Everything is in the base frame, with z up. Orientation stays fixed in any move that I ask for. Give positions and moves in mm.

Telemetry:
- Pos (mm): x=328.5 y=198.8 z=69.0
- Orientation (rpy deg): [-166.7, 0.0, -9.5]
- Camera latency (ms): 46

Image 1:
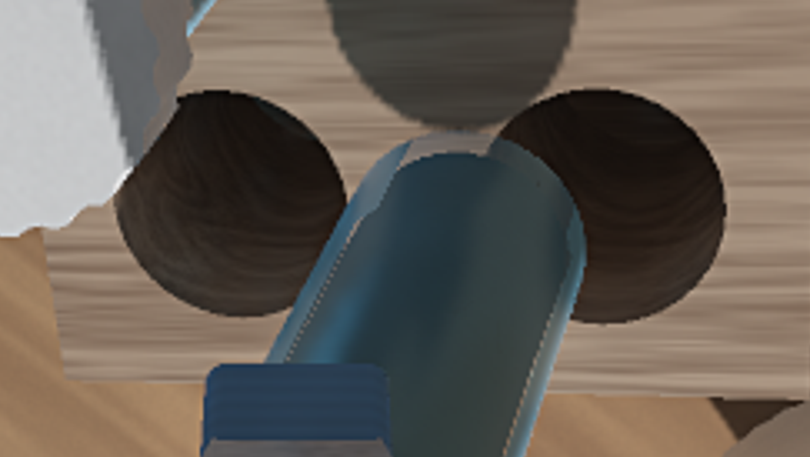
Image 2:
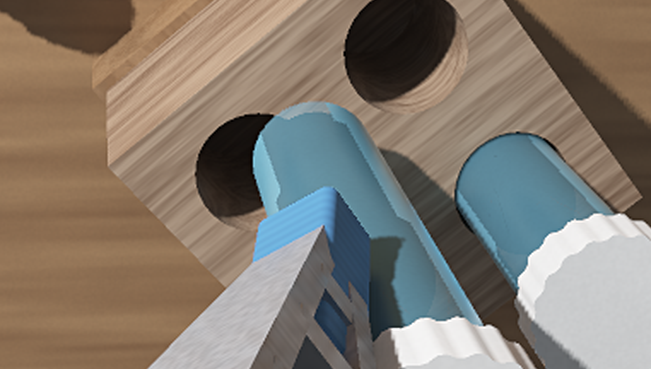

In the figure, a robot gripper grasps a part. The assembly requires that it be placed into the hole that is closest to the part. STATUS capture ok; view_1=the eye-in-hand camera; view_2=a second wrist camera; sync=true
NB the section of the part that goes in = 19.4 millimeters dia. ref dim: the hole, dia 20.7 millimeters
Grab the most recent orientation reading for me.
[-166.7, 0.0, -9.5]
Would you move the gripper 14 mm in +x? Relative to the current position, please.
x=14.0 y=0.0 z=0.0
